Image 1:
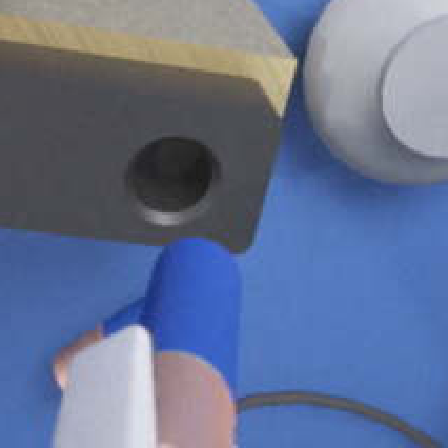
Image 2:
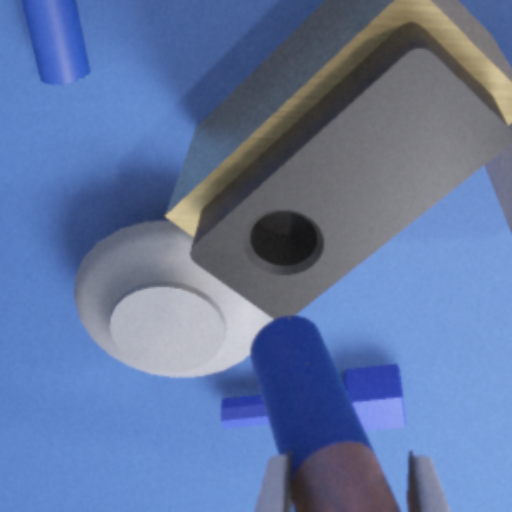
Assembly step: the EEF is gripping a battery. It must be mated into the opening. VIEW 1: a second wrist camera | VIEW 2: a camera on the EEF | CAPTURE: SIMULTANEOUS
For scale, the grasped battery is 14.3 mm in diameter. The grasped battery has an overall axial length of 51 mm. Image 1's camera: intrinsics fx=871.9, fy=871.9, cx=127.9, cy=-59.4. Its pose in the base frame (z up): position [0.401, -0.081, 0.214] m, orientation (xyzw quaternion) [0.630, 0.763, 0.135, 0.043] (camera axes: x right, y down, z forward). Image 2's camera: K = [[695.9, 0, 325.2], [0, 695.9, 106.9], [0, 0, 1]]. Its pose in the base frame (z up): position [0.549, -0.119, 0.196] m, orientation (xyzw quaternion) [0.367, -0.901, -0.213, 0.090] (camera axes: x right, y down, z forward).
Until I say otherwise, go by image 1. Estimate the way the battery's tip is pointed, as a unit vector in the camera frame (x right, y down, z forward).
[0.16, -0.09, 0.98]
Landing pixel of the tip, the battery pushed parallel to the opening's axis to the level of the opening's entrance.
[166, 174]
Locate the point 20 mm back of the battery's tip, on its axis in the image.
[184, 349]
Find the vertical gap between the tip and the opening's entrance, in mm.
32.3
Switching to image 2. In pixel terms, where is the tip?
[285, 345]
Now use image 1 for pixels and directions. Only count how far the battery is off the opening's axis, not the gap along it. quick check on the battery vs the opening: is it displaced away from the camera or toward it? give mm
toward the camera, 1.8 mm
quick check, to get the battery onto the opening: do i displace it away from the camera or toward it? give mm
away from the camera, 1.8 mm
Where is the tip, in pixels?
[196, 280]
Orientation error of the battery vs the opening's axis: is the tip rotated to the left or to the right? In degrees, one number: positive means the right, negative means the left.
11.8
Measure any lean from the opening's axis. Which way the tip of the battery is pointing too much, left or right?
It points too much to the right.
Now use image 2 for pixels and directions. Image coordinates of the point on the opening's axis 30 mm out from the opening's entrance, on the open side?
[276, 337]
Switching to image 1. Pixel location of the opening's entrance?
[173, 181]
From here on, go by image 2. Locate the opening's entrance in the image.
[283, 243]
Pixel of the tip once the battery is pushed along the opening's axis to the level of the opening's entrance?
[291, 242]
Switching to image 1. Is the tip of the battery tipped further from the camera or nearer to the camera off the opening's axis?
Further
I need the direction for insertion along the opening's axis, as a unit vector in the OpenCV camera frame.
[-0.10, -0.26, 0.96]
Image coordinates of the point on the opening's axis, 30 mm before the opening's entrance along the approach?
[201, 278]
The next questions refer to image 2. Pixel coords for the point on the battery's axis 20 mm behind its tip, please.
[313, 419]
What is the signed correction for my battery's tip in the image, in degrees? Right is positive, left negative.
15.6°
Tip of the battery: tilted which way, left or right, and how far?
15.6° to the left
